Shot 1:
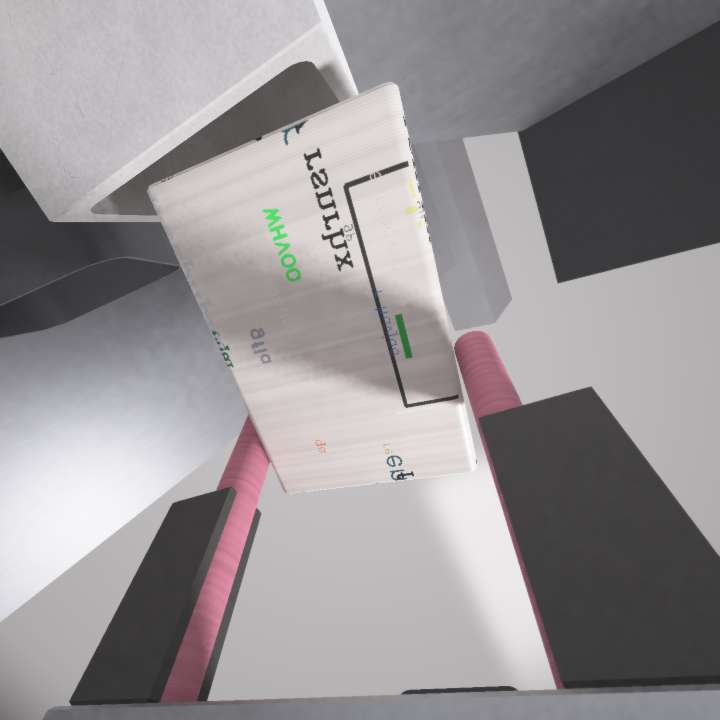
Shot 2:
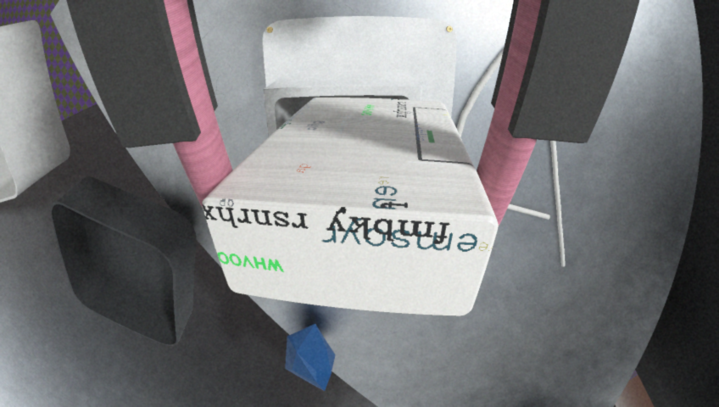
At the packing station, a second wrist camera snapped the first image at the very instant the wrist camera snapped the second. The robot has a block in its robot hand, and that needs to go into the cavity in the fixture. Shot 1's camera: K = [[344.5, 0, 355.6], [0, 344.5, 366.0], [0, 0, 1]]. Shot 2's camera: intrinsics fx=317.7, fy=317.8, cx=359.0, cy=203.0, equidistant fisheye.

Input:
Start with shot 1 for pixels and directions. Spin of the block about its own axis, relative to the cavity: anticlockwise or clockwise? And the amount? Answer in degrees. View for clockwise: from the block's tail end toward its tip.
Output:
0 degrees
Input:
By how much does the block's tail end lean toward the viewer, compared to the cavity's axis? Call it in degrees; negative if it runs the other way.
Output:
-3
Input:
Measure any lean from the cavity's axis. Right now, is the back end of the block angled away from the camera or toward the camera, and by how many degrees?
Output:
Away from the camera, 3 degrees
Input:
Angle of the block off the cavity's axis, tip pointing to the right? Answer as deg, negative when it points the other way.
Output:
7
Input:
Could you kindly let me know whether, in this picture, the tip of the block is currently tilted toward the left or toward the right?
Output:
The tip is tilted toward the right.
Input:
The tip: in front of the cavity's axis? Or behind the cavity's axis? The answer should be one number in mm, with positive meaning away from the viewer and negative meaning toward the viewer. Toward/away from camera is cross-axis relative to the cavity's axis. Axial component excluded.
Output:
-7
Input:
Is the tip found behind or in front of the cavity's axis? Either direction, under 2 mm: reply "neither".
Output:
in front
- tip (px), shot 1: [279, 150]
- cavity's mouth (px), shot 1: [219, 157]
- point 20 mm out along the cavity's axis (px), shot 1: [259, 236]
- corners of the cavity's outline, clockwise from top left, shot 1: [82, 213], [307, 53], [343, 106], [170, 216]
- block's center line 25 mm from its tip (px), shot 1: [314, 258]
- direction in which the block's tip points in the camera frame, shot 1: [-0.29, -0.90, -0.33]
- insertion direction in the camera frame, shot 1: [-0.41, -0.87, -0.28]
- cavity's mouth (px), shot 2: [342, 128]
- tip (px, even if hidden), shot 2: [376, 128]
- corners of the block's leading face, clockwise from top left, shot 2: [312, 98], [443, 103], [438, 158], [315, 152]
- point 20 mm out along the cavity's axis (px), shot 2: [340, 143]
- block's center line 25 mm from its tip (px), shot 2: [371, 149]
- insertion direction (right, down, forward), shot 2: [-0.01, -0.51, 0.86]
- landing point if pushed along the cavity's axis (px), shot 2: [375, 124]
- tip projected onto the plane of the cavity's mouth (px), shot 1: [266, 121]
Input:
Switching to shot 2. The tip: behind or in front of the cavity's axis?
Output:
in front
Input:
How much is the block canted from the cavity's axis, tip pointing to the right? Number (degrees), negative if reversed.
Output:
8
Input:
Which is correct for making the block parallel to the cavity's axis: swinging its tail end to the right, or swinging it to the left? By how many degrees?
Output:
8 degrees right
